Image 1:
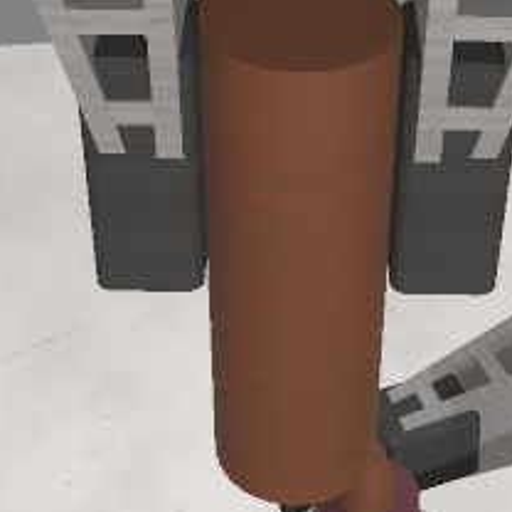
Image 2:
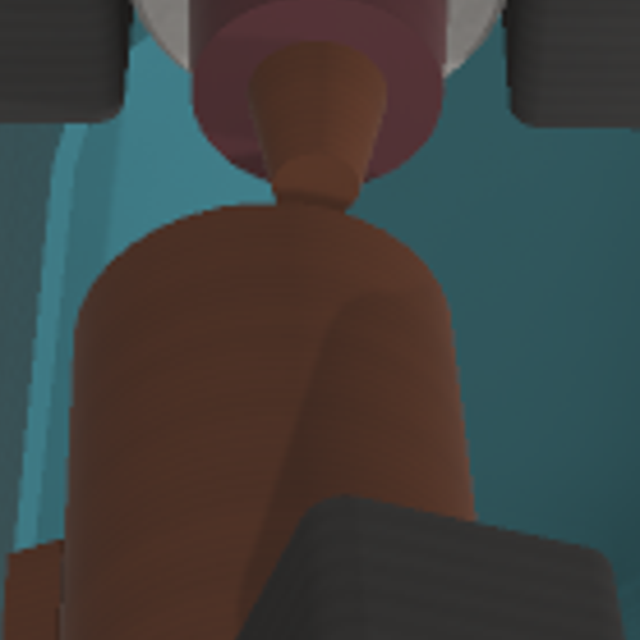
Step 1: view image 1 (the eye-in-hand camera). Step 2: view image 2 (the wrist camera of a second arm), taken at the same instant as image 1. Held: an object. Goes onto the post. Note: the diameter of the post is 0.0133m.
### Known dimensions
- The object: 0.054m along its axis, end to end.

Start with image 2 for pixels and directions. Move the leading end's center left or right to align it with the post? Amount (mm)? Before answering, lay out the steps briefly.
Leading end at (263, 339), post at (316, 187)
Gap along the axis ≈ 2.1 mm
Pushed straight on, it lands at (264, 308)
Its miss has a component of 48.1 px left
Scale that way ≈ 21.73 px/mm
Offset = 48.1 / 21.73 = 2.2 mm
Answer: 2.2 mm right
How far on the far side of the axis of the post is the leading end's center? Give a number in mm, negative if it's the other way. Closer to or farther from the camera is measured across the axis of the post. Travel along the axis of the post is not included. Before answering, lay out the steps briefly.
Image 2: leading end at (263, 339), post at (316, 187)
Image 1: leading end at (295, 443), post at (367, 453)
Let g be the gap along the axis, d the offset away from image 2's camera, and s the offset to the right in image 2
s ≈ -2.2 mm
In image 2 it looks 7.1 mm out along the axis: 0.66 g + 0.75 d + 0.01 s = 7.1
In image 1 it looks 0.9 mm out along the axis: 0.69 g - 0.27 d - 0.67 s = 0.9
Solving: g = 2.1 mm, d = 7.6 mm
Answer: 7.6
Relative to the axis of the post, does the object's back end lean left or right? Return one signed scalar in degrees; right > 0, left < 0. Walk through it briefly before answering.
Leading end at (263, 339)
10 mm back along its center line: (270, 501)
If it were straight, that would be at (257, 504)
The difference has a component of 12.2 px right
At about 23.23 px/mm, that's 12.2 / 23.23 = 0.5 mm
Its back end leans asin(0.5 / 10) = 3° that way, so its leading end points left
Answer: 3
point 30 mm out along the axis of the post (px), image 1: (371, 236)
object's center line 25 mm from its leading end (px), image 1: (297, 271)
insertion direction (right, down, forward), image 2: [-0.02, -0.59, 0.81]
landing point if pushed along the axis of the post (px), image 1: (295, 457)
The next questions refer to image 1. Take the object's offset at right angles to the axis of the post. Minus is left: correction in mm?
7.9 mm
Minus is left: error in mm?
-7.9 mm
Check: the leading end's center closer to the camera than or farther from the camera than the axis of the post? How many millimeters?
0.5 mm closer
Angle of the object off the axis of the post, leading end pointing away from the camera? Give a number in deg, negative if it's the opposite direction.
3
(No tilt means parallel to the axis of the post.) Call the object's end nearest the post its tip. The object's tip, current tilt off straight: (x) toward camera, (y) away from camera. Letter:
y
